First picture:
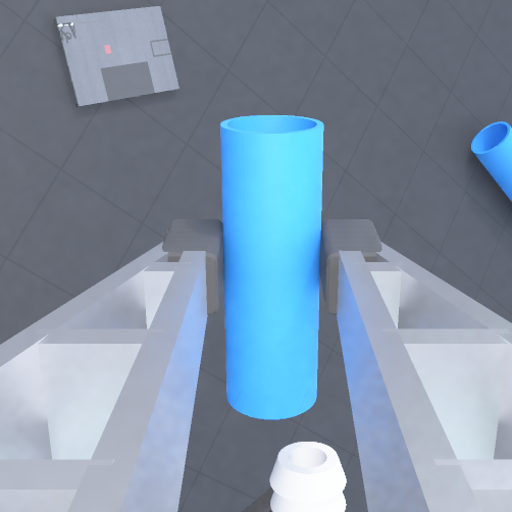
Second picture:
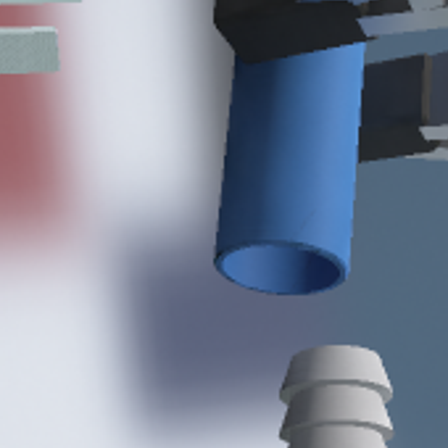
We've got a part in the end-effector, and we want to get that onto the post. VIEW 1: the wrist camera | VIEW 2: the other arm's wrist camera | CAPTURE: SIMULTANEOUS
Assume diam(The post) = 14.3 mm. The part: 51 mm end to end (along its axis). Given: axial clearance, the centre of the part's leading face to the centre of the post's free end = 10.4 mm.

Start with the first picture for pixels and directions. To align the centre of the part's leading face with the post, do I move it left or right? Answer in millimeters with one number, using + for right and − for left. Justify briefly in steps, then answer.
Leading end at (271, 395), post at (307, 457)
Gap along the axis ≈ 10.4 mm
Pushed straight on, it lands at (272, 444)
Its miss has a component of 34.9 px left
Scale that way ≈ 5.3 px/mm
Offset = 34.9 / 5.3 = 6.6 mm
So: 6.6
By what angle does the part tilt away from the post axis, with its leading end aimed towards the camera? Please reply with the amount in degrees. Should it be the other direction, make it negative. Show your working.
If it were straight, the part would be seen about 63° from end-on
It's seen about 59° from end-on
Its tail end leans 63 - 59 = 4° closer to the camera, so its leading end points farther from the camera
So: -4
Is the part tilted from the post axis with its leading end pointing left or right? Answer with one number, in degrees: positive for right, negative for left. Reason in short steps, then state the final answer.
Leading end at (271, 395)
50 mm back along its center line: (271, 130)
If it were straight, that would be at (266, 126)
The difference has a component of 6.2 px right
At about 6.01 px/mm, that's 6.2 / 6.01 = 1.0 mm
Its tail end leans asin(1.0 / 50) = 1° that way, so its leading end points left
So: -1
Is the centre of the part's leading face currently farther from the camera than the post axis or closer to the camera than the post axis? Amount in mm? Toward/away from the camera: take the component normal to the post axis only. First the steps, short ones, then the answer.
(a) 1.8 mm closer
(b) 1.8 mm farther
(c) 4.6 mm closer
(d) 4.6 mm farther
The first picture: leading end at (271, 395), post at (307, 457)
The second picture: leading end at (280, 270), post at (335, 360)
Let g be the gap along the axis, d the offset away from the first picture's camera, and s the offset to the right in the first picture
s ≈ -6.6 mm
In the first picture it looks 11.1 mm out along the axis: 0.85 g + 0.52 d + 0.01 s = 11.1
In the second picture it looks -6.7 mm across the axis (right is positive): -0.92 d + 0.38 s = -6.7
Solving: g = 10.3 mm, d = 4.6 mm
So: d
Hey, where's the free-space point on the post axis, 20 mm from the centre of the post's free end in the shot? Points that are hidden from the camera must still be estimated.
(307, 357)
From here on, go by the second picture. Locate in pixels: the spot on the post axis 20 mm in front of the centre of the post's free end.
(333, 214)
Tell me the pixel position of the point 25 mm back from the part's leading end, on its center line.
(296, 91)
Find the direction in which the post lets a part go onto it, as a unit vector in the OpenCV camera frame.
[0.00, 0.97, -0.24]
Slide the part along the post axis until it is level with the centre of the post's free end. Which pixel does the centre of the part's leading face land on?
(280, 349)
